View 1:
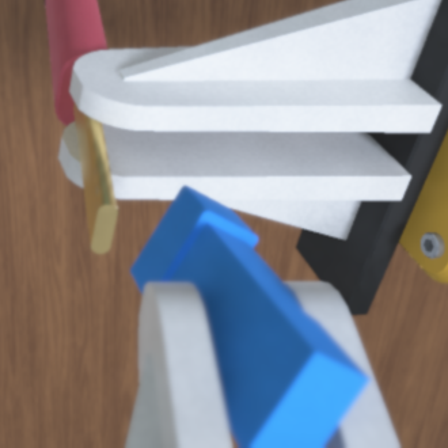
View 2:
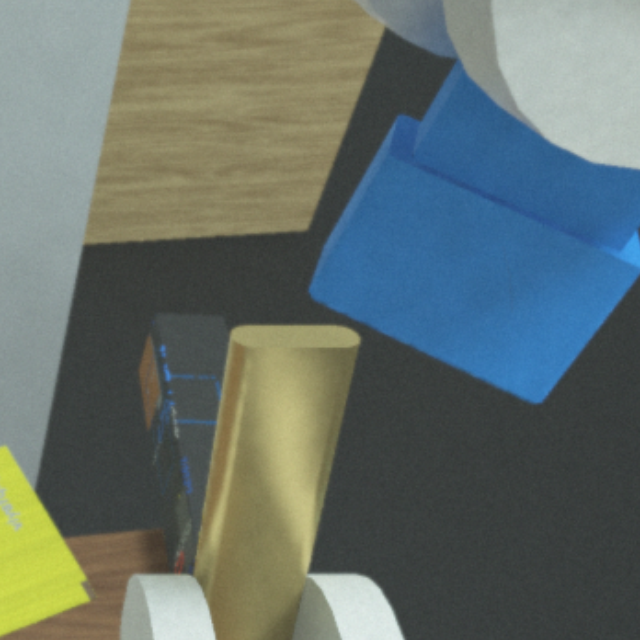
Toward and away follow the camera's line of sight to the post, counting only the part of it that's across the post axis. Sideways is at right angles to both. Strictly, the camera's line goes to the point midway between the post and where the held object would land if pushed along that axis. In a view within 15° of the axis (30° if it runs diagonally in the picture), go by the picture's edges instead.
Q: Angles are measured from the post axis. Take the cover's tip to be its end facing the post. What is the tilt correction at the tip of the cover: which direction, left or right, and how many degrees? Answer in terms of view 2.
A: Right, 17°
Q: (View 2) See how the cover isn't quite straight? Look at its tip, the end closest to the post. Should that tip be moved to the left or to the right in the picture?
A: Right
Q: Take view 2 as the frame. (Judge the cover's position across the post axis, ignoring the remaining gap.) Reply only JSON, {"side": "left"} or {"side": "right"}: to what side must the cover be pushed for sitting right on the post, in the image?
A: {"side": "left"}
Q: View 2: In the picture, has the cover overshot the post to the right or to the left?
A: It has overshot to the right.
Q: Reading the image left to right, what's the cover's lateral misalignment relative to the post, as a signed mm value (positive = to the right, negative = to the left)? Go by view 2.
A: +7.9 mm
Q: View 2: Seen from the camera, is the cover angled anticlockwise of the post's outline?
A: No
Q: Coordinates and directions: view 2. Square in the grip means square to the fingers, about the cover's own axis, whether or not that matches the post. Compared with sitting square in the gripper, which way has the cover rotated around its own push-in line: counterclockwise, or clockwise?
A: It has rotated clockwise, by 30 degrees.
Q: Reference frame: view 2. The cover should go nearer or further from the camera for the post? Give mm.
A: Further, 6.9 mm.
